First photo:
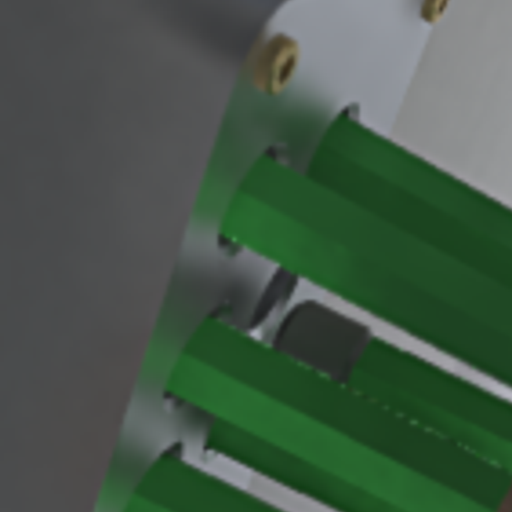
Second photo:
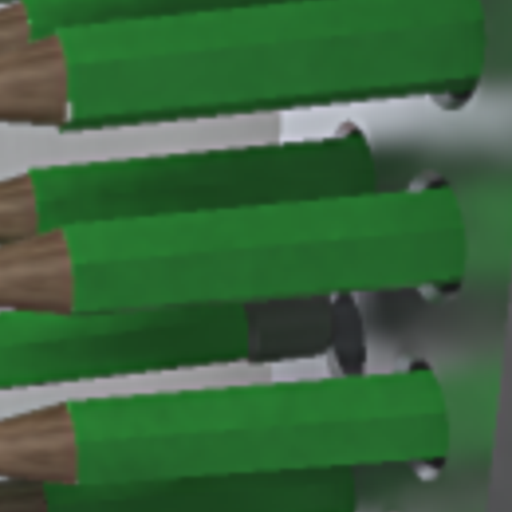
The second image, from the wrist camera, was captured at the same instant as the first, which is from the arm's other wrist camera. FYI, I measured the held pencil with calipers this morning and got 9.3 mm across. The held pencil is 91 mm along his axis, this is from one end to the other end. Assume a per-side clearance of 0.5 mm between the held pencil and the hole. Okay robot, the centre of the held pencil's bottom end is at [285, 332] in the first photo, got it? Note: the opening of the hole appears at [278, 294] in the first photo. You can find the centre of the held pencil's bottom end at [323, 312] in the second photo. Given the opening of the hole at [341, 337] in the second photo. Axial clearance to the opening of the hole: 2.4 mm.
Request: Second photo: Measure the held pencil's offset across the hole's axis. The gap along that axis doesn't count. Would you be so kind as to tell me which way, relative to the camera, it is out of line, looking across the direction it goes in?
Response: Toward the camera
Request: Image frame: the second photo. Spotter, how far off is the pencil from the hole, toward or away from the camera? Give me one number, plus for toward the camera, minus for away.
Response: +2.1 mm
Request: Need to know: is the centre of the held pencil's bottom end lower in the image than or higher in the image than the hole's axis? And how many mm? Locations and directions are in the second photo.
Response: 2.9 mm higher
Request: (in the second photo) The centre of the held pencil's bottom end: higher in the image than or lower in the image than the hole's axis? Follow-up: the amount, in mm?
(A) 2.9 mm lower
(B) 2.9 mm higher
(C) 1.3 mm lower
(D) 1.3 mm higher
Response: B
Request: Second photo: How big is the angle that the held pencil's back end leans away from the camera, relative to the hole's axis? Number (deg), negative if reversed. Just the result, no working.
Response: 1
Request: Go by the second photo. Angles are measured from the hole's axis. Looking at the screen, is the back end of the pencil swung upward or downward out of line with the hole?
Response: downward
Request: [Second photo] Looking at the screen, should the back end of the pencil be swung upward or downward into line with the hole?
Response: upward
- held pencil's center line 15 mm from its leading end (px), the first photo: [409, 391]
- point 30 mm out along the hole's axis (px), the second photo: [59, 362]
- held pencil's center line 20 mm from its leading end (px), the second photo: [131, 335]
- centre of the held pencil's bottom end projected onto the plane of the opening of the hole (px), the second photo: [346, 310]
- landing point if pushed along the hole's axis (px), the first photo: [265, 321]
